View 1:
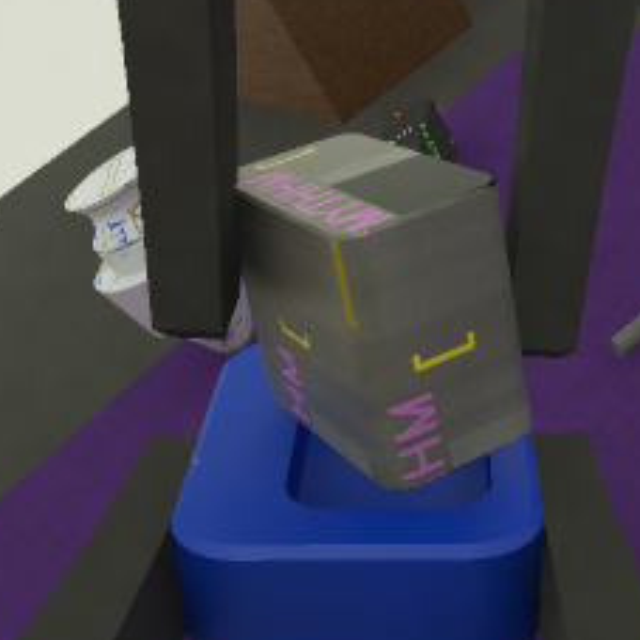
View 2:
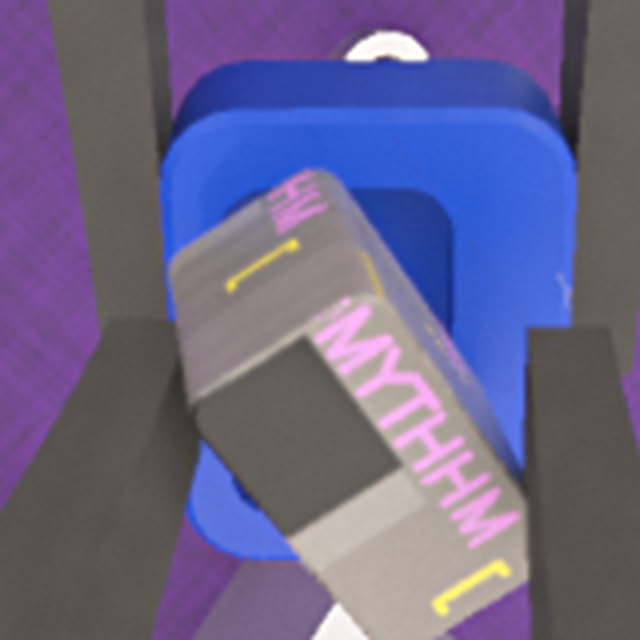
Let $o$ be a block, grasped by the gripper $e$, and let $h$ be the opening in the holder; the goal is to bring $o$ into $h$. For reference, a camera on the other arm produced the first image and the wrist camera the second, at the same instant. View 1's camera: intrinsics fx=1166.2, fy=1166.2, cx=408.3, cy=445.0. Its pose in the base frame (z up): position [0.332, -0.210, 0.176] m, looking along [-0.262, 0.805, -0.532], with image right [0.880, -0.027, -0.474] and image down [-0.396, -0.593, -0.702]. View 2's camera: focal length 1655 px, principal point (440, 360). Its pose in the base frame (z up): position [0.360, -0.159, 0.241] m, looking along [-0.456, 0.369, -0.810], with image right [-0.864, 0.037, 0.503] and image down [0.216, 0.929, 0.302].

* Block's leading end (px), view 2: (332, 337)

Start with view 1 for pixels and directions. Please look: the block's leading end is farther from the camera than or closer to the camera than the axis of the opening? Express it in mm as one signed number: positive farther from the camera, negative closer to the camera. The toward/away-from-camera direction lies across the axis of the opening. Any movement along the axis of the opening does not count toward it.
-4

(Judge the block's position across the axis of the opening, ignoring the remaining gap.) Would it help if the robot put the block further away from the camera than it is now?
Yes
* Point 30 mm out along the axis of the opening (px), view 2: (339, 531)

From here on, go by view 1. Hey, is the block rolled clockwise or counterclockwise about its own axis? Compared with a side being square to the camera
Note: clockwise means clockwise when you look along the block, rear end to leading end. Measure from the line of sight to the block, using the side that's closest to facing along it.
Counterclockwise

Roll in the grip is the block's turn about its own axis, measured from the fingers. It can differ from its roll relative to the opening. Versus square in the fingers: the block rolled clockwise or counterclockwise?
Counterclockwise
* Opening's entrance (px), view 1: (391, 423)

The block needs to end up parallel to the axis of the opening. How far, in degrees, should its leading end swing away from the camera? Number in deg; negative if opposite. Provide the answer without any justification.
+1
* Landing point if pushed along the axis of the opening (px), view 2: (332, 318)
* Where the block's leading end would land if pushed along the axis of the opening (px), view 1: (395, 442)
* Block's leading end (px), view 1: (394, 411)
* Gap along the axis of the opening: 4 mm
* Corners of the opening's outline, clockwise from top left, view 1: (310, 355), (481, 353), (494, 508), (280, 509)
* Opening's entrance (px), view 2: (339, 359)

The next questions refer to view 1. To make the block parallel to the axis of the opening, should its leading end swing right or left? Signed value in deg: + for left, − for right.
+9
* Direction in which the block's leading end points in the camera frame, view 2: [-0.21, -0.46, 0.87]

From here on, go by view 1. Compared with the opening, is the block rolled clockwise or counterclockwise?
Counterclockwise

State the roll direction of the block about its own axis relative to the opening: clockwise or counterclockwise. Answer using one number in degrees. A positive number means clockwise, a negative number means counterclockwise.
-31
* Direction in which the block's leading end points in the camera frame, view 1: [0.17, 0.85, 0.49]

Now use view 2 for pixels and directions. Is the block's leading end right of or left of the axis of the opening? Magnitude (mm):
1 mm left

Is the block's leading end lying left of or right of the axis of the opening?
Left

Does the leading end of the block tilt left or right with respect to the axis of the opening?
Left

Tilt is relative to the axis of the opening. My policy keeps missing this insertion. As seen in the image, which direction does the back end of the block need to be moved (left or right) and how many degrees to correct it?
Left, 9 degrees

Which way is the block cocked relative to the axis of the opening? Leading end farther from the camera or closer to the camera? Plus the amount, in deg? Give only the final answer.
0°
